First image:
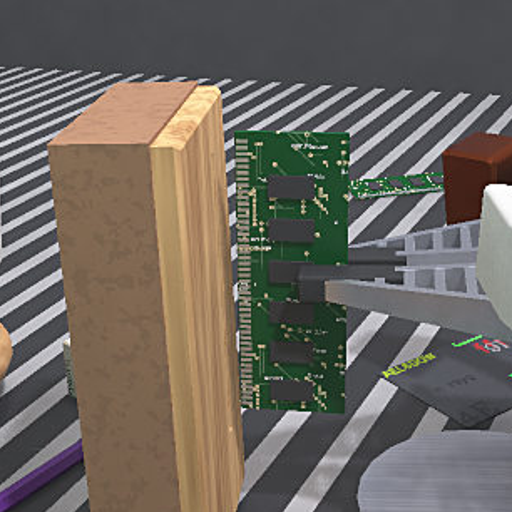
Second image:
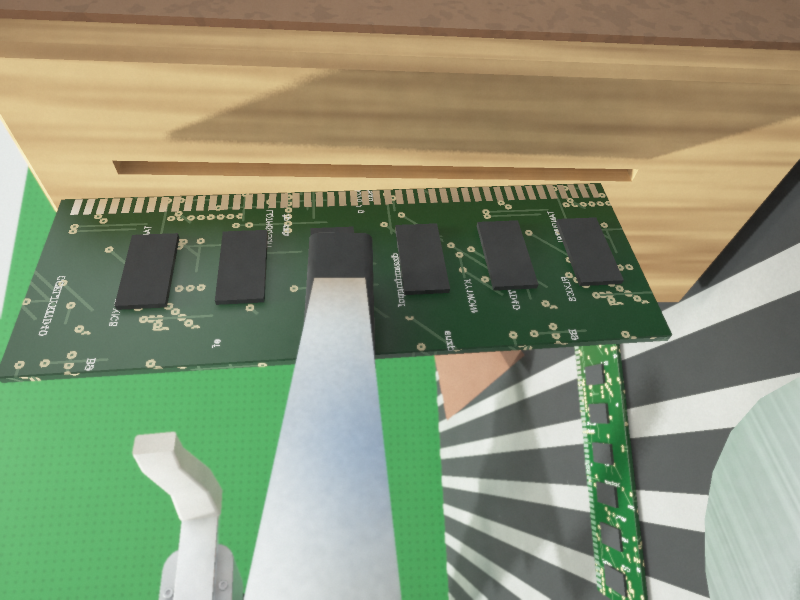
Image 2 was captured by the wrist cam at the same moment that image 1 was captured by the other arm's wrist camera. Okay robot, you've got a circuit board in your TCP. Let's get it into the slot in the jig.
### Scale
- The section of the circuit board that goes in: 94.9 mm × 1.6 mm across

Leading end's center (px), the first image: [237, 275]
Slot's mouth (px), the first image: [222, 297]
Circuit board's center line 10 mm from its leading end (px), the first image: [269, 276]
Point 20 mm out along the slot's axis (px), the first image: [285, 298]
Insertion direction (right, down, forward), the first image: [-0.98, 0.01, 0.19]
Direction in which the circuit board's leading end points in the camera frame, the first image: [-0.99, -0.02, 0.16]
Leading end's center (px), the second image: [345, 193]
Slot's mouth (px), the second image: [387, 171]
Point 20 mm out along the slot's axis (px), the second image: [393, 254]
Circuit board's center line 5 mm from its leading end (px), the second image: [346, 213]
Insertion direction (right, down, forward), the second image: [-0.07, -0.81, 0.58]
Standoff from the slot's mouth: 5.5 mm
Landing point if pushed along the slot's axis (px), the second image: [344, 172]
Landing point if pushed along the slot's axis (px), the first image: [220, 275]
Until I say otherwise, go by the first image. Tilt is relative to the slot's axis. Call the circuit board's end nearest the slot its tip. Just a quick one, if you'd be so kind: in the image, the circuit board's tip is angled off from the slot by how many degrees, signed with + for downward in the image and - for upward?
-2°
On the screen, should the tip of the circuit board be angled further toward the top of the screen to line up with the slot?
No
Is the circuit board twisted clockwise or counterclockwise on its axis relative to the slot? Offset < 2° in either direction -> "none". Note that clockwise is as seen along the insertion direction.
none
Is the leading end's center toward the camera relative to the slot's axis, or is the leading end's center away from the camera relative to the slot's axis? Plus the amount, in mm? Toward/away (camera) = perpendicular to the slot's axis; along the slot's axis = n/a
Toward, 3.6 mm
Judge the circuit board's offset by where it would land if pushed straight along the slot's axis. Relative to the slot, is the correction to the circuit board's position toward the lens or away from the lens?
Away from the lens
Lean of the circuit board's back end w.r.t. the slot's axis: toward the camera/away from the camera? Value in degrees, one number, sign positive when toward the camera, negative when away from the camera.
-2
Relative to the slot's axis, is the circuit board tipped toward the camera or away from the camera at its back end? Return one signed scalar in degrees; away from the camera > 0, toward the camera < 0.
+2
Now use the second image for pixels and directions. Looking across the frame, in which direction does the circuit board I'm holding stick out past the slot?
To the left.
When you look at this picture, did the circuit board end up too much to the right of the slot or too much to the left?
left
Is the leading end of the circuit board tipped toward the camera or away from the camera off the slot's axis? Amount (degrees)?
Away, 1°
